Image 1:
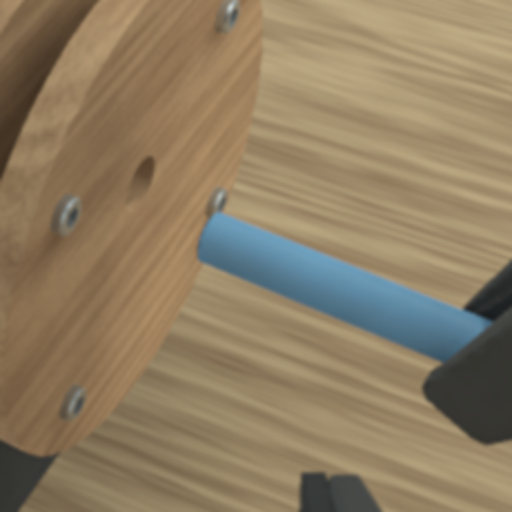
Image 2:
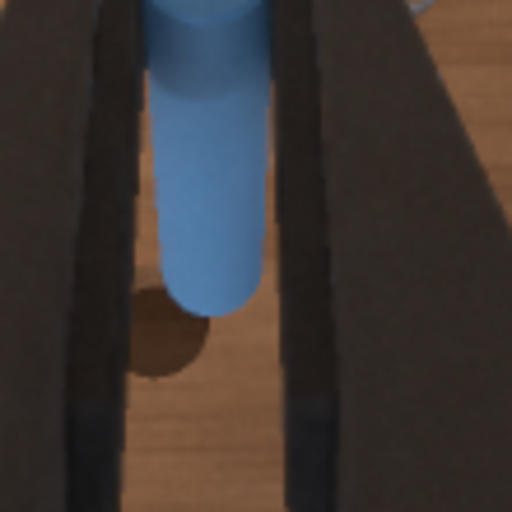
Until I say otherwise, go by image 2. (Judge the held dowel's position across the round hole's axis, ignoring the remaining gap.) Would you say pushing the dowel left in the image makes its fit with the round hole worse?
No
